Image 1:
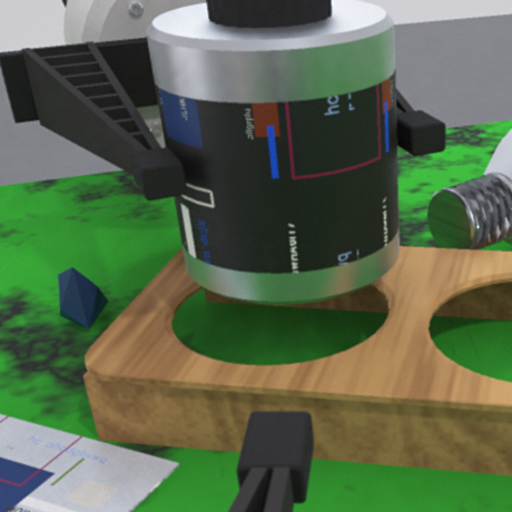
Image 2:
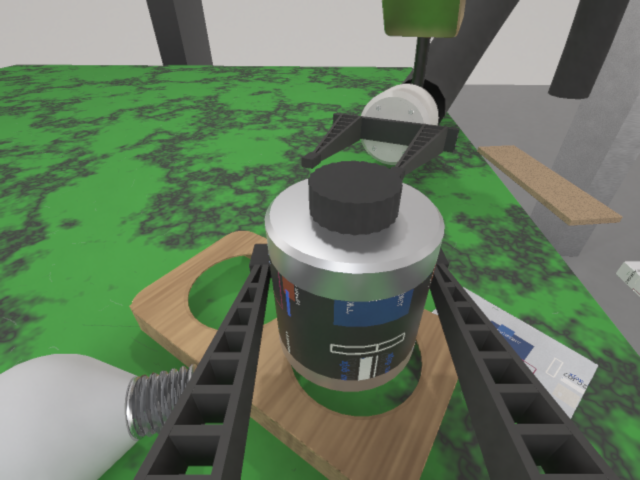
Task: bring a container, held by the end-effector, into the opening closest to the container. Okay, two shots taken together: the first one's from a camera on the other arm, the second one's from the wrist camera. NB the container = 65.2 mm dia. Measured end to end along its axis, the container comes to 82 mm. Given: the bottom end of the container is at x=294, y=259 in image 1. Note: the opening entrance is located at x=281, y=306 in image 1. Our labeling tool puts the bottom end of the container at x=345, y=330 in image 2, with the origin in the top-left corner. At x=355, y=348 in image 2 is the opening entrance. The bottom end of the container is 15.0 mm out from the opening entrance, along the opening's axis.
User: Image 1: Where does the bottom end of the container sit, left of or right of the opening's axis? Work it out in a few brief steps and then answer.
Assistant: Lower end at x=294, y=259, opening at x=281, y=306
Gap along the axis ≈ 15.0 mm
Pushed straight in, it lands at x=298, y=302
Its miss has a component of 17.1 px right
Scale that way ≈ 3.18 px/mm
Offset = 17.1 / 3.18 = 5.4 mm
Final answer: Right

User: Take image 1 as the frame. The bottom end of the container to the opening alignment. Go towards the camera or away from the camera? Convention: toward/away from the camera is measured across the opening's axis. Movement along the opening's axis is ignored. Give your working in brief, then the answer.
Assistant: Image 1: lower end at x=294, y=259, opening at x=281, y=306
Image 2: lower end at x=345, y=330, opening at x=355, y=348
Let g be the gap along the axis, d the offset away from image 1's camera, and s the offset to the right in image 1
s ≈ 5.4 mm
In image 1 it looks 14.1 mm out along the axis: 0.89 g + 0.45 d = 14.1
In image 2 it looks 7.9 mm out along the axis: 0.58 g - 0.81 d + 0.1 s = 7.9
Solving: g = 15.0 mm, d = 1.7 mm
Final answer: Towards
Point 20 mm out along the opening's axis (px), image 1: x=275, y=247
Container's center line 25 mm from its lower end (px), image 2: x=347, y=294
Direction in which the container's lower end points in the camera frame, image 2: [0.01, 0.80, 0.60]
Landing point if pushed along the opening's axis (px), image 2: x=344, y=348
